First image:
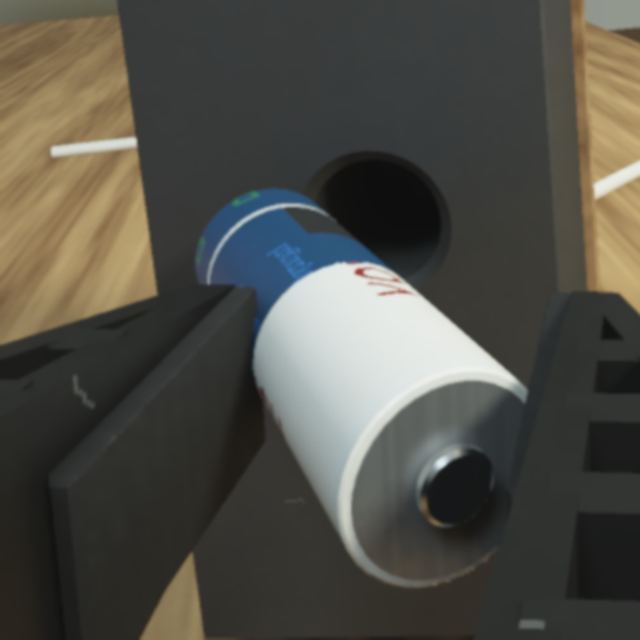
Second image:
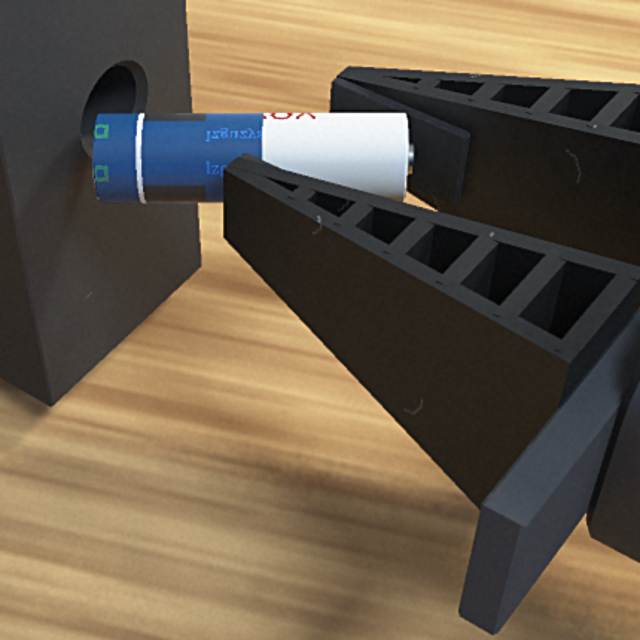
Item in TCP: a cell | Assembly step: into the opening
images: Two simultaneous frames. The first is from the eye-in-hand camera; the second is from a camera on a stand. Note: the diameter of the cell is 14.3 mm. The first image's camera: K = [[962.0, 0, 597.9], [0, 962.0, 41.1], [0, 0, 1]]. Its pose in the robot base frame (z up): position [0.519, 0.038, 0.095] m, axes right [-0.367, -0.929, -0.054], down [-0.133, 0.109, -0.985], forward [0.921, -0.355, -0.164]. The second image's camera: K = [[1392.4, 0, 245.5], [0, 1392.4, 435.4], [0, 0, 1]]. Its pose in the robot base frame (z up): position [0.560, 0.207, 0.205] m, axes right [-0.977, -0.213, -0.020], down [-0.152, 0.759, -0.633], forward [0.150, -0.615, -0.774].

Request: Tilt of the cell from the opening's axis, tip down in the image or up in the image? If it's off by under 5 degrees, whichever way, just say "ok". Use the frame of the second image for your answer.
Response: Down

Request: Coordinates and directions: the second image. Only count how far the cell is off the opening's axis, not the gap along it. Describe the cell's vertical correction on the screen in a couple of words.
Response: Move it up

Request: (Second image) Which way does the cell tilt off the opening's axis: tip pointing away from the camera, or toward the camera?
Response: Toward

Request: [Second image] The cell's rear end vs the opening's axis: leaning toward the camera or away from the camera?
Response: Away

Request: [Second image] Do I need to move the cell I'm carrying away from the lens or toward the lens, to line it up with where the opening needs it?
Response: I need to move it away from the lens.

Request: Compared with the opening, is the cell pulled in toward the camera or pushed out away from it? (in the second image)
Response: Pulled in

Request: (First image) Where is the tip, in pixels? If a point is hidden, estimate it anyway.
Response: (265,253)

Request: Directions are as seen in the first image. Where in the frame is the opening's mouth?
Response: (373,226)

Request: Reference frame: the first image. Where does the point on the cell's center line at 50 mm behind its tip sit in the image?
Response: (451,479)

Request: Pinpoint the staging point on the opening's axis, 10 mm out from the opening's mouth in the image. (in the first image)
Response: (346,261)

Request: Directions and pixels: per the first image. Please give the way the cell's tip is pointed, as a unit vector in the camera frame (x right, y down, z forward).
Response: [-0.53, -0.10, 0.84]

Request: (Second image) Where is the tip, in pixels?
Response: (98,158)

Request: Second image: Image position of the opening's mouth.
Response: (115,111)

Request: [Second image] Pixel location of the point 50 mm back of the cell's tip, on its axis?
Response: (405,158)

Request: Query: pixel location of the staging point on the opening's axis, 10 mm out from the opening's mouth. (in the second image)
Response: (161,132)

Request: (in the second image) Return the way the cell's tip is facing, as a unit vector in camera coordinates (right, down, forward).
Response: [-1.00, -0.01, 0.05]

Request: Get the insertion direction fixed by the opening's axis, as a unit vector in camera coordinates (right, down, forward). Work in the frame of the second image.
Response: [-0.81, -0.45, 0.39]

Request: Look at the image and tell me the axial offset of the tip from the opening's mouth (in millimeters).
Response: 5.0 mm

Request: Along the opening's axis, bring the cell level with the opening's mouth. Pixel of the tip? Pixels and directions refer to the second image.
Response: (75,147)

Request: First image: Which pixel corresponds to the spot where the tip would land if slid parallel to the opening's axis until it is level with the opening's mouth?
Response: (282,236)
